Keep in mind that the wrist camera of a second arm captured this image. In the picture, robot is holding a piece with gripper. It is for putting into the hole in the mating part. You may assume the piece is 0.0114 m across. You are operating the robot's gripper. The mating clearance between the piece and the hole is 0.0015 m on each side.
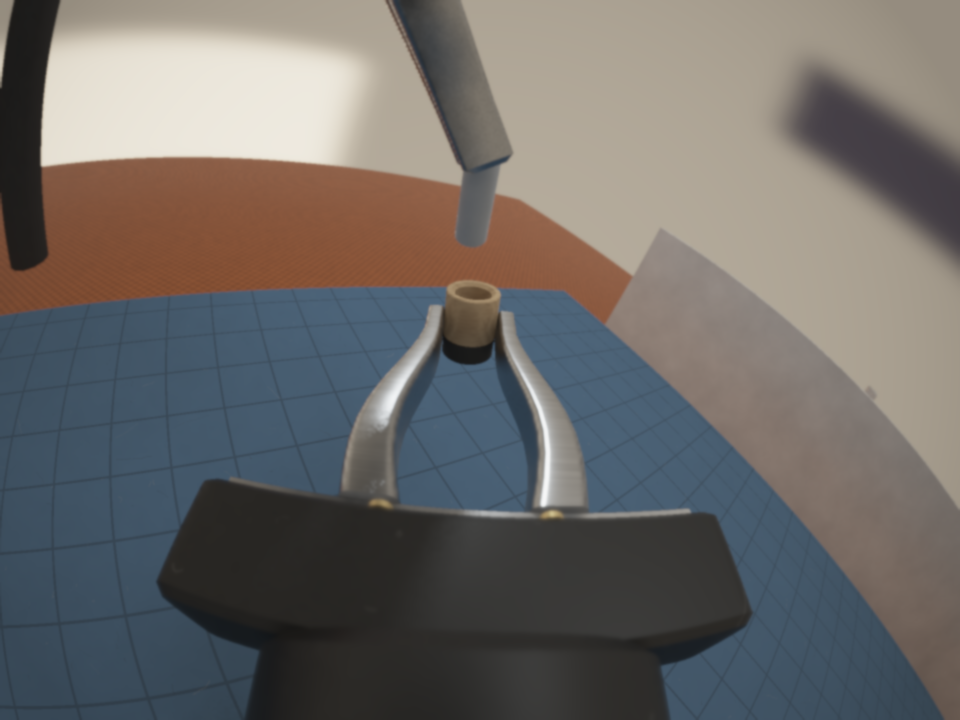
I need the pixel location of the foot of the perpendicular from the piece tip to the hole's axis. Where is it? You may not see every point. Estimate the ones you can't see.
(479, 238)
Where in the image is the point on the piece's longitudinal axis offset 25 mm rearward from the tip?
(480, 177)
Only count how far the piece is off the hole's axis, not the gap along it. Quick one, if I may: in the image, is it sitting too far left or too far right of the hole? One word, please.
left
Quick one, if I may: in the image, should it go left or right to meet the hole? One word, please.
right
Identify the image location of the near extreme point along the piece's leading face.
(469, 247)
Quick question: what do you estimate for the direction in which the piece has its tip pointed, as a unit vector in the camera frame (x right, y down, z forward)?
[-0.14, 0.58, 0.80]
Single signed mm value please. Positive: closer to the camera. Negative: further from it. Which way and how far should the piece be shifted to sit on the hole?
-1.5
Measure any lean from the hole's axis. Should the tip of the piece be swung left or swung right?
It should be swung right.
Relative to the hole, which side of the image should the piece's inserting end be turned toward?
Right
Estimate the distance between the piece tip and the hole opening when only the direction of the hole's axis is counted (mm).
20.9 mm
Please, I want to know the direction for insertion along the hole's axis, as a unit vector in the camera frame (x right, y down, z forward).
[-0.11, 0.83, 0.55]
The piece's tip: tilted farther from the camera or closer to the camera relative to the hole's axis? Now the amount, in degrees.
Farther, 20°
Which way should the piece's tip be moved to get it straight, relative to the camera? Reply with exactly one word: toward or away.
toward
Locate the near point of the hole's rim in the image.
(473, 298)
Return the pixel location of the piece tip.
(470, 238)
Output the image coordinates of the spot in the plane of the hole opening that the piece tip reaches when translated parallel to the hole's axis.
(464, 291)
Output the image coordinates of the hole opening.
(473, 290)
